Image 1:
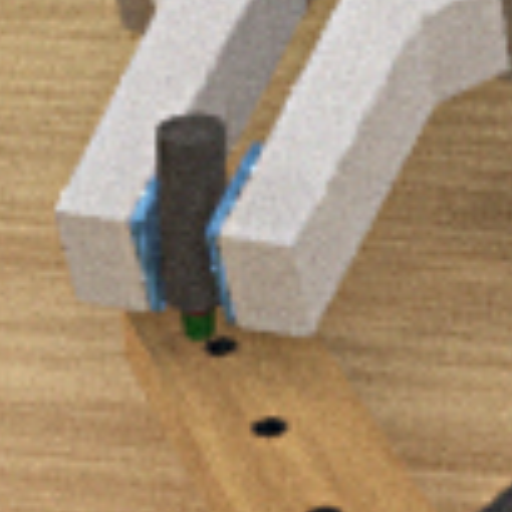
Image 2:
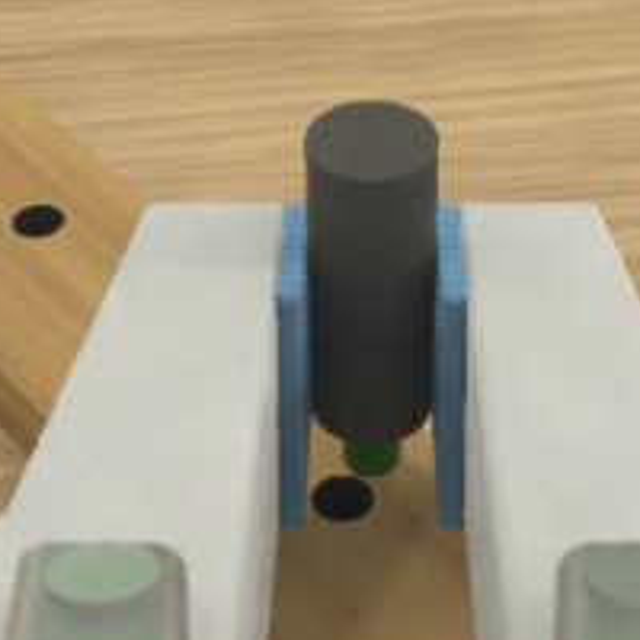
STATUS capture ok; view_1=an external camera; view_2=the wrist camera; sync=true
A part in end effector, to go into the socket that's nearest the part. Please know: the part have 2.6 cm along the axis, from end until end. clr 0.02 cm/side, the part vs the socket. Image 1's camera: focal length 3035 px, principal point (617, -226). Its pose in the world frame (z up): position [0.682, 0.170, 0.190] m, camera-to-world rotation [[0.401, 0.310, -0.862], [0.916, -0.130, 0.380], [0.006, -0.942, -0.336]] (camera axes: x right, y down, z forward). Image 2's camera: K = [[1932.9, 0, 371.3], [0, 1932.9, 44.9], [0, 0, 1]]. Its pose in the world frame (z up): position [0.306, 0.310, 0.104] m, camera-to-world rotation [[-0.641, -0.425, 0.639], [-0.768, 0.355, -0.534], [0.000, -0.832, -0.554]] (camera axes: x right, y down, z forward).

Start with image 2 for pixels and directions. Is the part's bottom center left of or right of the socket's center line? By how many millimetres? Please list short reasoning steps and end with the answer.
Bottom at (371, 457), socket at (342, 498)
Gap along the axis ≈ 2.3 mm
Pushed straight in, it lands at (371, 481)
Its miss has a component of 29.4 px right
Scale that way ≈ 14.86 px/mm
Offset = 29.4 / 14.86 = 2.0 mm
Answer: 2.0 mm right
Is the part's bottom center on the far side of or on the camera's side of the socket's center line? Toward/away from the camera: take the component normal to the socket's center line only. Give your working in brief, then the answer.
Image 2: bottom at (371, 457), socket at (342, 498)
Image 1: bottom at (199, 332), socket at (220, 346)
Let g be the gap along the axis, d the offset away from image 2's camera, and s the offset to the right in image 2
s ≈ 2.0 mm
In image 2 it looks 2.6 mm out along the axis: 0.68 g + 0.73 d - 0.01 s = 2.6
In image 1 it looks 1.8 mm out along the axis: 0.86 g - 0.46 d + 0.2 s = 1.8
Solving: g = 2.4 mm, d = 1.4 mm
Answer: Far side
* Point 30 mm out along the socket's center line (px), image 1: (210, 115)
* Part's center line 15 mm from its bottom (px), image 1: (193, 218)
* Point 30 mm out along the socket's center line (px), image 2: (338, 137)
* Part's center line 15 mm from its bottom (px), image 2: (371, 286)
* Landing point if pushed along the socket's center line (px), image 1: (200, 350)
